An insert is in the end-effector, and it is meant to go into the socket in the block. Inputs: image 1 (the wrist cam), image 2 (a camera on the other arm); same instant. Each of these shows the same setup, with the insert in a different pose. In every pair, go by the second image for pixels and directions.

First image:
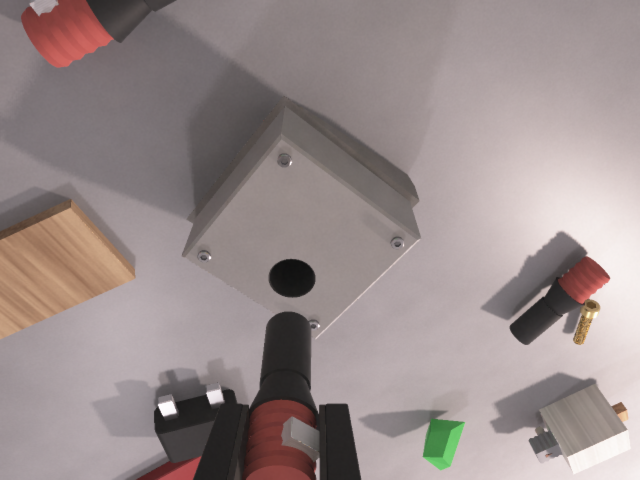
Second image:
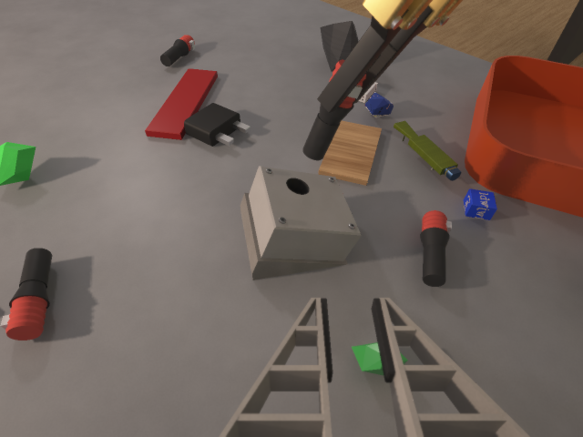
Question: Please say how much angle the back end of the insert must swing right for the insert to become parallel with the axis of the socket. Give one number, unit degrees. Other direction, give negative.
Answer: 0.0

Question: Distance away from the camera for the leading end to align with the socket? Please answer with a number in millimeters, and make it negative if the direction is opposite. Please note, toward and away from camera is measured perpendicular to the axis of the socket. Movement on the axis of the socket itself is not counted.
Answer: 0.0
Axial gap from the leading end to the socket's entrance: 25.4 mm

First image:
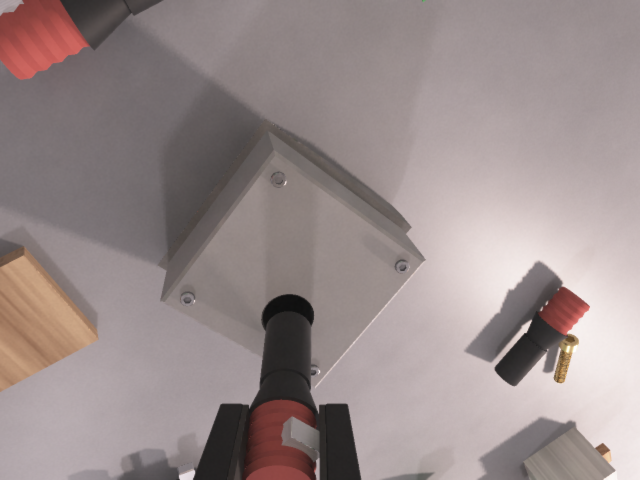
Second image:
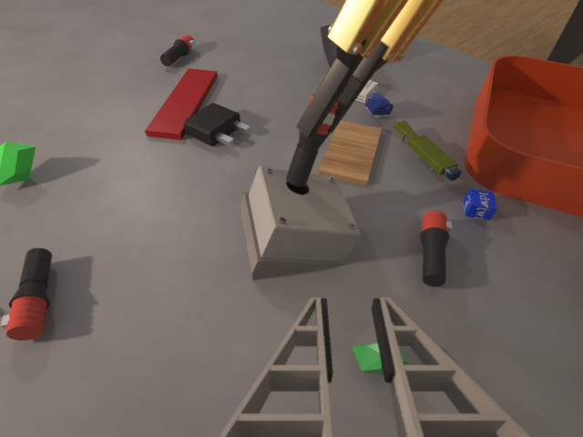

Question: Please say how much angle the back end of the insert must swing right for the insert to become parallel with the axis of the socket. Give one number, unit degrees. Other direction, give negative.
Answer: 4.4

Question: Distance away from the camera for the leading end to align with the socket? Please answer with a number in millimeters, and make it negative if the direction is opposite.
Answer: -1.0
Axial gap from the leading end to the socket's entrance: 1.8 mm

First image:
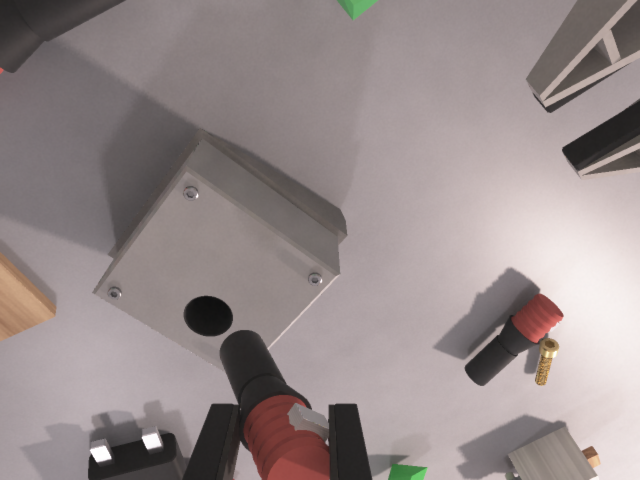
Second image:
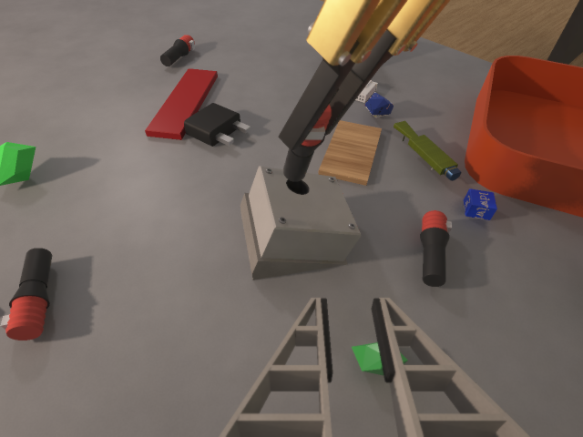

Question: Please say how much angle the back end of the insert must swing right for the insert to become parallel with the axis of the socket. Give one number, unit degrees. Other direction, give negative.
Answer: 3.0

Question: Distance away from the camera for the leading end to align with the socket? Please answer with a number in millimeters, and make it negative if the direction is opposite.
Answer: 10.9
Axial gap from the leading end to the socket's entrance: 15.5 mm

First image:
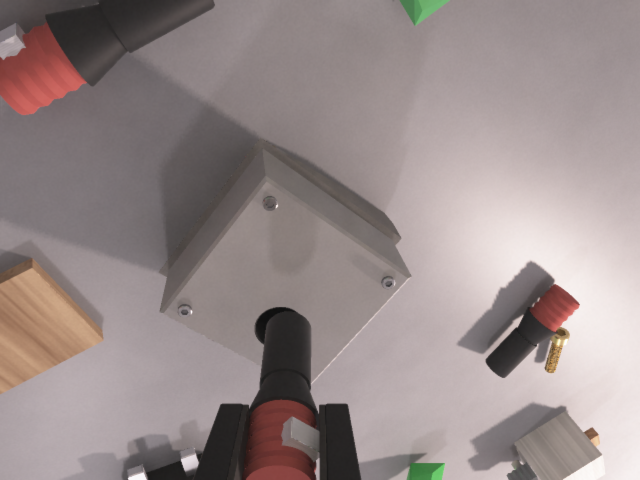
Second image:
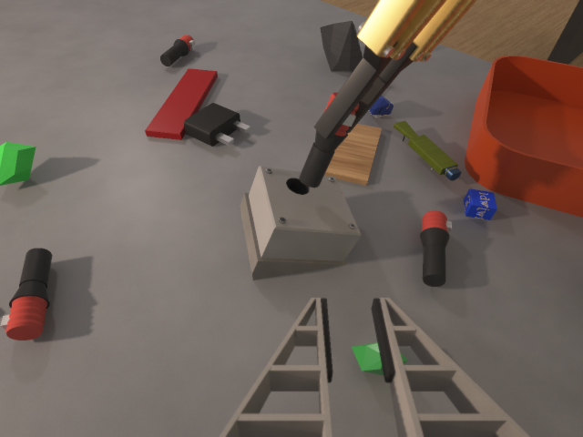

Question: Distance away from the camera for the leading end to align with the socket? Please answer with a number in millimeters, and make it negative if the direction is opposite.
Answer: 4.5
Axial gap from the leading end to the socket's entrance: 9.7 mm

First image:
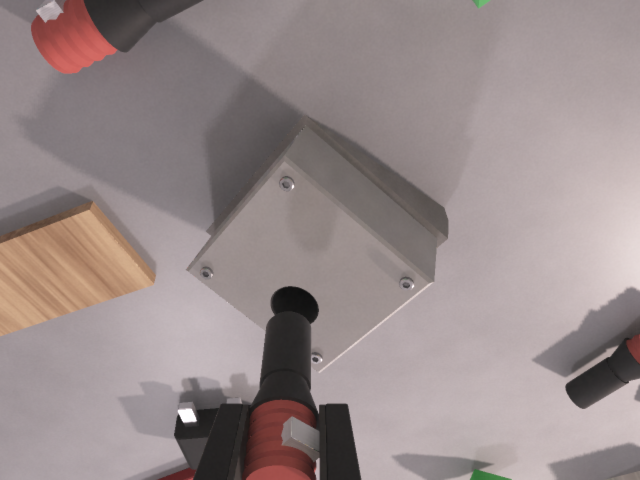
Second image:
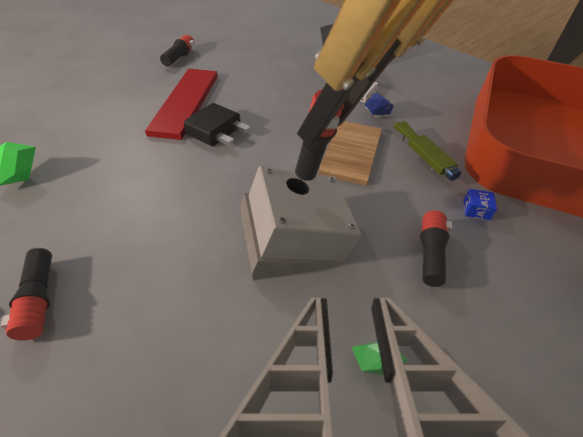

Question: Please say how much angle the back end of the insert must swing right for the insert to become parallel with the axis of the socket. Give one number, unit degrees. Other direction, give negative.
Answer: 5.3

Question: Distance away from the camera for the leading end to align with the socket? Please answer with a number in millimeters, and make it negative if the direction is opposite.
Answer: 2.0
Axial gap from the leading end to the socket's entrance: 12.5 mm

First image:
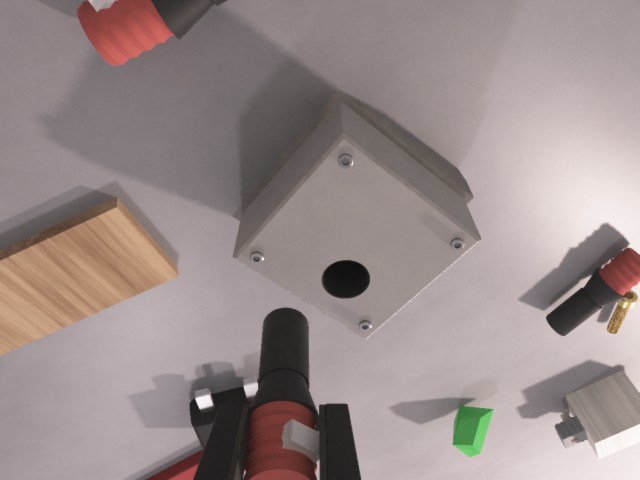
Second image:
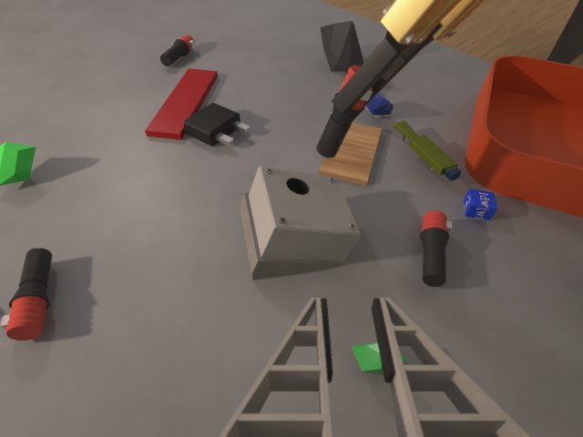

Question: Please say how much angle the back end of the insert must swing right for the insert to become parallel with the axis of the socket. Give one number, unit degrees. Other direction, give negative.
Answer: 0.4

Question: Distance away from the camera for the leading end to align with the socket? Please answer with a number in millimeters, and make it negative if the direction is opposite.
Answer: -17.0
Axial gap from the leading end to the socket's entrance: 20.8 mm
